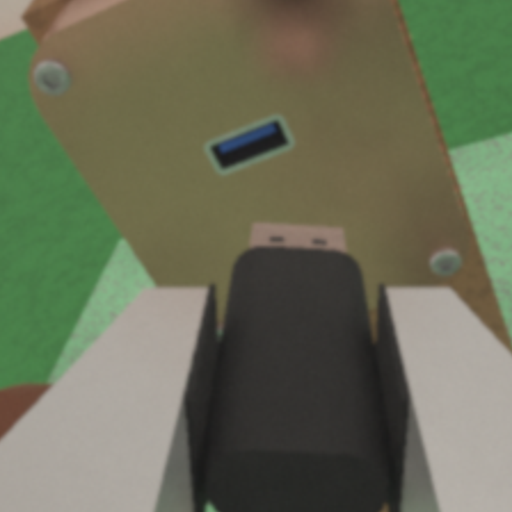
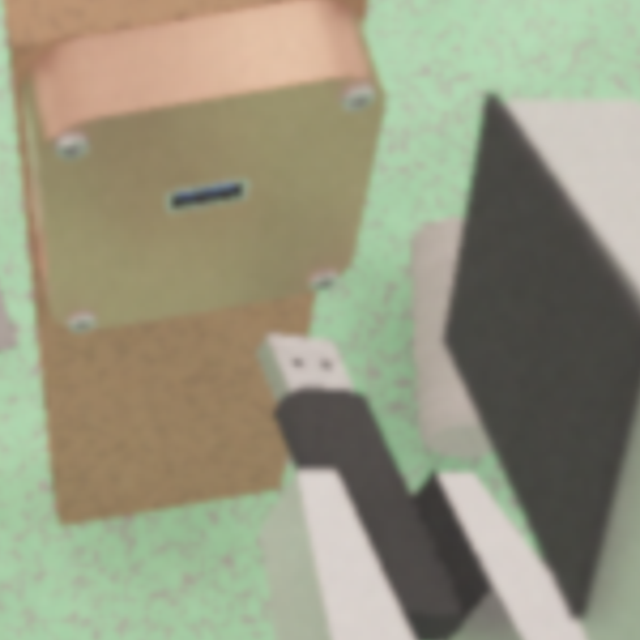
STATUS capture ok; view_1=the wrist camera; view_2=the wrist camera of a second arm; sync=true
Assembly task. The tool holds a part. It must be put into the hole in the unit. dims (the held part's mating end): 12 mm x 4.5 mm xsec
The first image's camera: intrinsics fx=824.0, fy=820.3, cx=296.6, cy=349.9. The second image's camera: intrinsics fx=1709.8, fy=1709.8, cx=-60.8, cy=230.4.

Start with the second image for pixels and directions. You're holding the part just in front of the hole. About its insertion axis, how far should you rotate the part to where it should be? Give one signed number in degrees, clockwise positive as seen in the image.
-26.6°

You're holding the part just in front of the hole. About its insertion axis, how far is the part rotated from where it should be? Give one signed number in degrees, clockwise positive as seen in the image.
+26.6°

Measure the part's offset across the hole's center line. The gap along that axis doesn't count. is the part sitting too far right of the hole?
yes

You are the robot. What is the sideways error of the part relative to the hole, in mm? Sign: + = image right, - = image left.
+7 mm

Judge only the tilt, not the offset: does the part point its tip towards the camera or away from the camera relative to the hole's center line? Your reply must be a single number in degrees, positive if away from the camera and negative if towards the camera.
+9.7

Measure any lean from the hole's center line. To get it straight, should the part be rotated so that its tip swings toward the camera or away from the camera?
Toward the camera

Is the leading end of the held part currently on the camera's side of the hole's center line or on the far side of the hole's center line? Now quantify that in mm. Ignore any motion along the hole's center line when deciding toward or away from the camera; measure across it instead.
Far side, 3 mm

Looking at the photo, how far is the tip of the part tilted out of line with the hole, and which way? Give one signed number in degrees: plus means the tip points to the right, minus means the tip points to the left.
-6.0°

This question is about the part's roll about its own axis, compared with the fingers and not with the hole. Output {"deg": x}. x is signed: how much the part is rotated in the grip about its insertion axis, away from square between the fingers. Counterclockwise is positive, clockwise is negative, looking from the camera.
{"deg": -3.7}

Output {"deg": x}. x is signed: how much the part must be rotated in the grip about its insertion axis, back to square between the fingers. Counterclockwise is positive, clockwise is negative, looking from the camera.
{"deg": 3.7}
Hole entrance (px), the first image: (249, 145)
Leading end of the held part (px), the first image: (297, 240)
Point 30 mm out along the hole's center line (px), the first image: (241, 250)
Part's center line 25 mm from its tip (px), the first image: (297, 328)
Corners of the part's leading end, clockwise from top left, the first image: (252, 221), (343, 227), (340, 258), (251, 253)
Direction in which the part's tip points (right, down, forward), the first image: [0.00, -0.50, 0.87]
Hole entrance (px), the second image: (207, 195)
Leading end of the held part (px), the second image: (293, 346)
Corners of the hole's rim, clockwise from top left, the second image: (171, 194), (243, 181), (242, 197), (170, 209)
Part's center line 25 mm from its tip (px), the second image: (349, 472)
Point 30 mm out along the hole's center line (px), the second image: (249, 351)
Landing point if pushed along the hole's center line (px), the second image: (249, 194)
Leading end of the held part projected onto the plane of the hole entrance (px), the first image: (295, 138)

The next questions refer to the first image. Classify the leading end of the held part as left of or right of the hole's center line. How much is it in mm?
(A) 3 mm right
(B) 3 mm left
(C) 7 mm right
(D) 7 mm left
C

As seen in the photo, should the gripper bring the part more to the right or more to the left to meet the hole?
It should bring it more to the left.
